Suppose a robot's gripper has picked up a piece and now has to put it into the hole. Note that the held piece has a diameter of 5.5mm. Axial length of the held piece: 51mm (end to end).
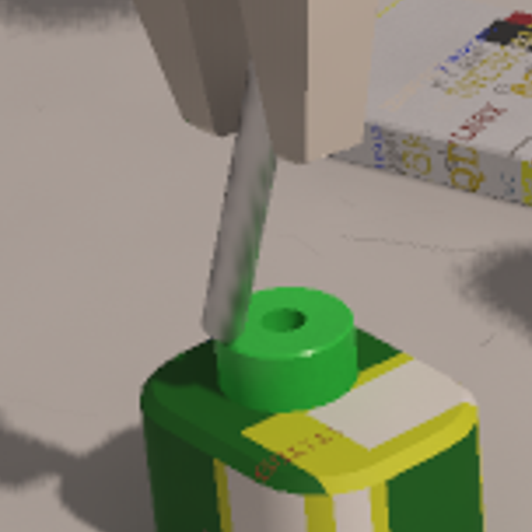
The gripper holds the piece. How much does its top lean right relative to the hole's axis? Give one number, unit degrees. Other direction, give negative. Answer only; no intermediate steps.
12
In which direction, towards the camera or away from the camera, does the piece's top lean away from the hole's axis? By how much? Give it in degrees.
Towards, 17 deg
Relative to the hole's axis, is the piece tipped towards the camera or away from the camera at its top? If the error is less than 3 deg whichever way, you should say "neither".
Towards
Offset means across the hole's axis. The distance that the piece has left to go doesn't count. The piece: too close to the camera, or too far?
Too close
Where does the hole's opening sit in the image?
(283, 320)
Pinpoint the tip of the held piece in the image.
(222, 327)
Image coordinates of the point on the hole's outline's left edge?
(260, 322)
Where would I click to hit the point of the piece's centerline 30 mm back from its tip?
(254, 160)
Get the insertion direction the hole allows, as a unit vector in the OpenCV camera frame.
[-0.03, 0.81, 0.58]
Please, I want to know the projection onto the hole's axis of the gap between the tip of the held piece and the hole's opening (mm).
2 mm
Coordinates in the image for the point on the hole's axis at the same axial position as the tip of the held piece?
(282, 305)
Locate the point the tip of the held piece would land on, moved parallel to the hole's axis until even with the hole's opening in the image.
(223, 342)
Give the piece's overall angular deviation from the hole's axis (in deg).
21 deg
